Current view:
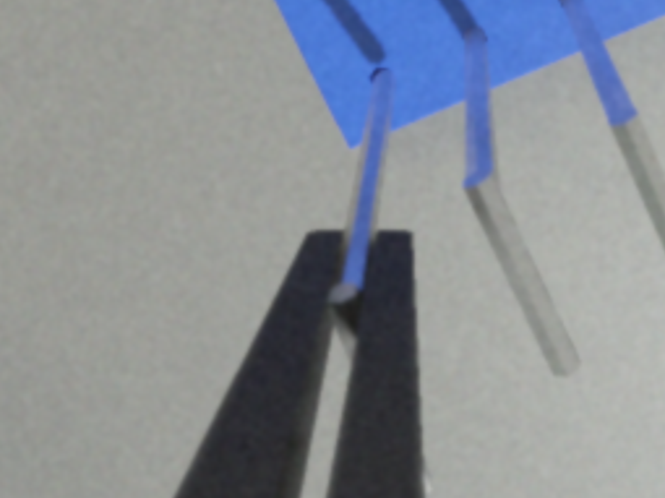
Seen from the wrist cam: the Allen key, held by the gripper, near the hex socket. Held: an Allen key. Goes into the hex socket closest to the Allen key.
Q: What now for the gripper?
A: Swing the Allen key's tail end 3° toward the camera, pivoting on its leading end. Twist it 7° counterclockwise, as seen from its tail end. Move the Allen key 0.7 mm left and 1.4 mm away from the camera. Then guide it straight in.
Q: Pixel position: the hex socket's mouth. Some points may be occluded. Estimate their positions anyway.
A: [381, 78]
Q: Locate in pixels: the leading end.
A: [385, 79]
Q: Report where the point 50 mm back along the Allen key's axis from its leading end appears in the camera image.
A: [360, 230]
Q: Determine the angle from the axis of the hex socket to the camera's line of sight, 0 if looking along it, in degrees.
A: 18°
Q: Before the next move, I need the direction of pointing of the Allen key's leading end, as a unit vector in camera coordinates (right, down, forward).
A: [-0.01, -0.28, 0.96]
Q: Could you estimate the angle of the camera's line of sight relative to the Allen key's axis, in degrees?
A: 21°
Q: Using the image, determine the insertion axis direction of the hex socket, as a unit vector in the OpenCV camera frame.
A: [0.00, -0.24, 0.97]
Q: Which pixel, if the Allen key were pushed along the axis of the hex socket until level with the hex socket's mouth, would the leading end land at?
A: [387, 71]
